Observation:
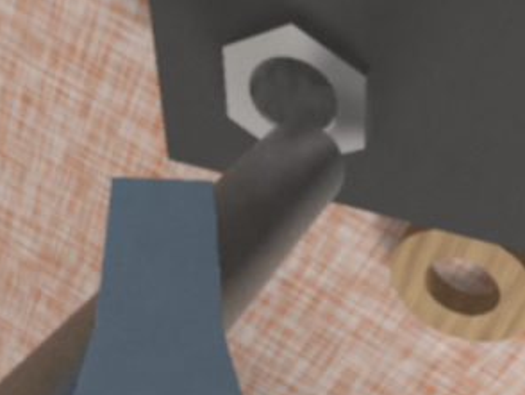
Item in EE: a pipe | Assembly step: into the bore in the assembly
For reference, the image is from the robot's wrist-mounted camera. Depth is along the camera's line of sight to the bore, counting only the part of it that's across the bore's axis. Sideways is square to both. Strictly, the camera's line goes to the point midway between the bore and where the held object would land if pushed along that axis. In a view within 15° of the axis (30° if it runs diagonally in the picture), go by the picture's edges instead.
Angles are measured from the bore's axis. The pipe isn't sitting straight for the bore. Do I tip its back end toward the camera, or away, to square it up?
Away
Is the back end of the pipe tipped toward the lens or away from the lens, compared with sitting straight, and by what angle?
Toward the lens, 16°
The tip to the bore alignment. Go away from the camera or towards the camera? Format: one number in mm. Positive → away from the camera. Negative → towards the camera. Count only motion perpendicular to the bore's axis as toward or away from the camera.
-4.1
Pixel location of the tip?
(300, 164)
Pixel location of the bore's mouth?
(293, 97)
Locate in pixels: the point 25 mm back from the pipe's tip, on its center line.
(237, 233)
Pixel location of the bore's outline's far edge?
(275, 125)
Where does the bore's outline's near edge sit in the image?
(312, 67)
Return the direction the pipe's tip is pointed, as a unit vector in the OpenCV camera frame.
[0.38, -0.30, 0.87]
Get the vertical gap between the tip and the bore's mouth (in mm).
7.1 mm
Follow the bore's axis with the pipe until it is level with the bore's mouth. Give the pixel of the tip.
(317, 137)
